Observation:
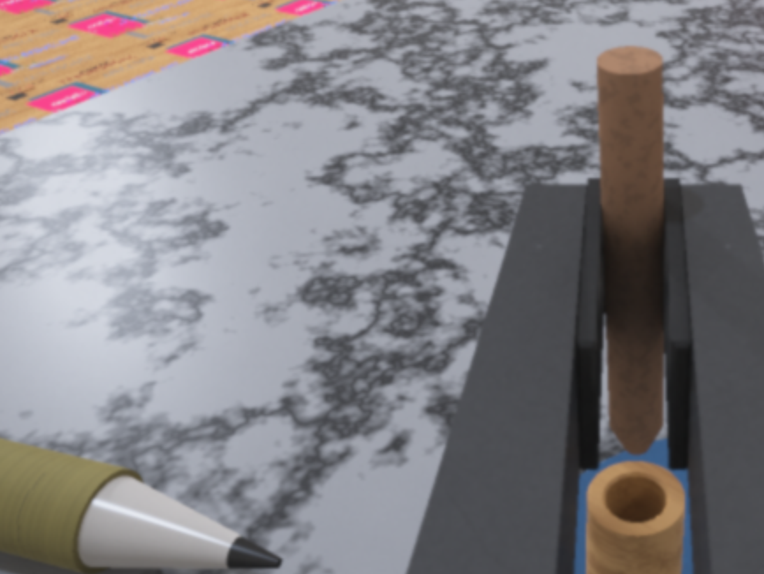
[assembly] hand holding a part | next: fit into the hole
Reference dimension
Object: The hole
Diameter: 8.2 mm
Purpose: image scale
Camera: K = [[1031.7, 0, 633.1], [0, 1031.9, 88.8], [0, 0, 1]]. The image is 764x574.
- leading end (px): [636, 445]
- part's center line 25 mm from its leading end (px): [634, 292]
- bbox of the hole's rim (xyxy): [605, 474, 666, 520]
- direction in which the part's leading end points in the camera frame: [0.02, 0.89, 0.45]
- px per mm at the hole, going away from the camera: 5.7
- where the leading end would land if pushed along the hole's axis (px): [635, 484]

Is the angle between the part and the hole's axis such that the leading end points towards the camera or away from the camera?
away

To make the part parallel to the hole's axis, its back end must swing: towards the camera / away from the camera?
away

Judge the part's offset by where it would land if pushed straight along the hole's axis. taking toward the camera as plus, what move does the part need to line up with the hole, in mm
+2 mm

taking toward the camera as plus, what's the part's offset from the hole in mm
-2 mm

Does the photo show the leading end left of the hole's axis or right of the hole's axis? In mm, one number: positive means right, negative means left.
0

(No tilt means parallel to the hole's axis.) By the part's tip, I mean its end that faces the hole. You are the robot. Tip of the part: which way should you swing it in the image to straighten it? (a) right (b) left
b
